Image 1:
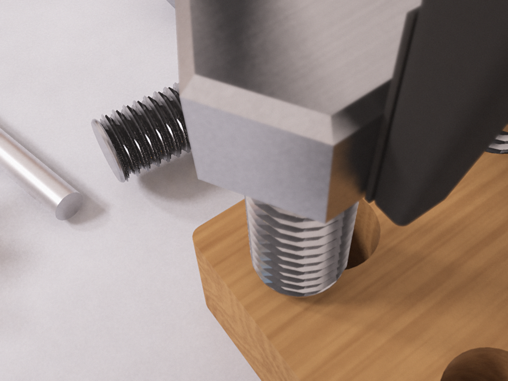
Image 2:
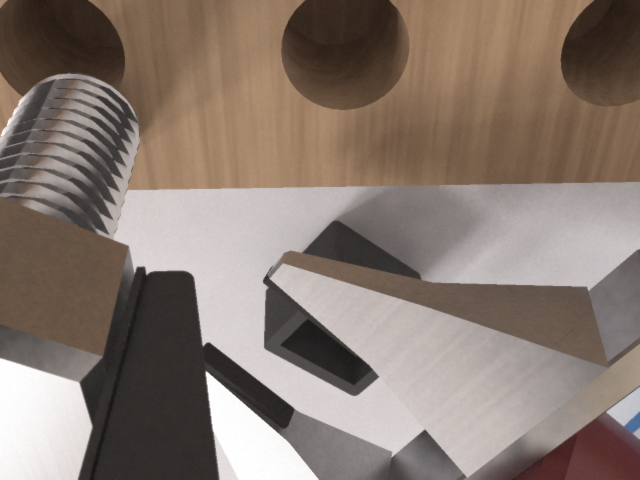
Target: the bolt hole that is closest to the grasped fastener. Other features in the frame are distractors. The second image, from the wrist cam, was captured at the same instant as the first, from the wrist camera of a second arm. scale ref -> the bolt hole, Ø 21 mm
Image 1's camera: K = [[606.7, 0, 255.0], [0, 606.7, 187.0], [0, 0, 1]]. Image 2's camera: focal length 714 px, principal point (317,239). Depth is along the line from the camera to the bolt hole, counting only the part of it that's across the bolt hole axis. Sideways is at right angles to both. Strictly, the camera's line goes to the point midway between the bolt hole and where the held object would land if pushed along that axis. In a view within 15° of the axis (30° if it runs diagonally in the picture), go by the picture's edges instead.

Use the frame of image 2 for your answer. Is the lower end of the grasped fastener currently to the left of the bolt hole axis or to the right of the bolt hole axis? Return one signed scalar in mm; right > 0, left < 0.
8.5
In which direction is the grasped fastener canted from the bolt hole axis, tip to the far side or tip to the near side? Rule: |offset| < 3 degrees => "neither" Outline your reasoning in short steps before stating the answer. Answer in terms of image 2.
If it were straight, the grasped fastener would be seen about 30° from end-on
It's seen about 32° from end-on
Its tail end leans 32 - 30 = 2° to the far side, so its tip points to the near side
=> neither
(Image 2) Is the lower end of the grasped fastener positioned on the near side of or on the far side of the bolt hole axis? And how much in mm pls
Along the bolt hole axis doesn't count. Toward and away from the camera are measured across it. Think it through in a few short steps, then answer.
Image 2: tip at (81,124), bolt hole at (58,53)
Image 1: tip at (298,254), bolt hole at (331,227)
Let g be the gap along the axis, d the offset away from image 2's camera, and s the offset to the right in image 2
s ≈ 8.5 mm
In image 2 it looks 7.5 mm out along the axis: 0.45 g + 0.89 d - 0.07 s = 7.5
In image 1 it looks -6.5 mm out along the axis: 0.53 g - 0.16 d - 0.83 s = -6.5
Solving: g = 3.3 mm, d = 7.4 mm
=> far side, 7.4 mm
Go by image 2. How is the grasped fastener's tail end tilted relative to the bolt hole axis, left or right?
right
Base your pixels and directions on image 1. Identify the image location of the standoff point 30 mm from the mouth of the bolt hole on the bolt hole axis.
(345,137)
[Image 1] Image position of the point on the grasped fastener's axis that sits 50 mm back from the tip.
(304,87)
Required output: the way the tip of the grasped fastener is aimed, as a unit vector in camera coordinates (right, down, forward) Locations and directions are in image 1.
[0.04, 0.54, 0.84]
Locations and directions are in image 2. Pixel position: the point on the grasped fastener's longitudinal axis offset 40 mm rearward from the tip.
(16,284)
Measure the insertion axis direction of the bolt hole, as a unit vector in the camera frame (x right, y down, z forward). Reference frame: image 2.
[-0.04, -0.58, 0.81]
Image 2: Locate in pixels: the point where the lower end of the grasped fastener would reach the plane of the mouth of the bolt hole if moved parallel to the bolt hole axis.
(86,115)
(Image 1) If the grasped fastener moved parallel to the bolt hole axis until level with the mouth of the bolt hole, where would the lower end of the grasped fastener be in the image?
(298,262)
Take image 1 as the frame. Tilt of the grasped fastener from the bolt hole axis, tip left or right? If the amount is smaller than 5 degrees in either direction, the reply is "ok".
ok
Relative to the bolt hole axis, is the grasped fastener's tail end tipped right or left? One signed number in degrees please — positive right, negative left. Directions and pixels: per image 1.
-1
